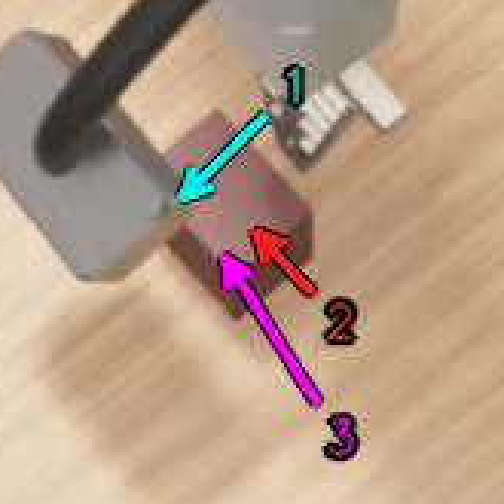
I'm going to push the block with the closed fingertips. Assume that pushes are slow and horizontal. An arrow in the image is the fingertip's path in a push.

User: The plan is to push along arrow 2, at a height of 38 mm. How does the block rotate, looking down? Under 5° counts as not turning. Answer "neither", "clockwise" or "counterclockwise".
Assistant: neither
